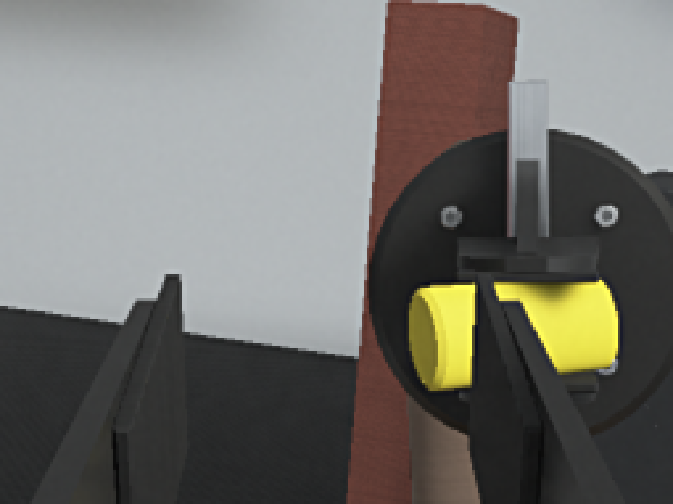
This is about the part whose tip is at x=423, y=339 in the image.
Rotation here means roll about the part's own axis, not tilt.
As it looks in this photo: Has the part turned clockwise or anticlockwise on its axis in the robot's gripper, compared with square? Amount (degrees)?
Anticlockwise, 10.0°
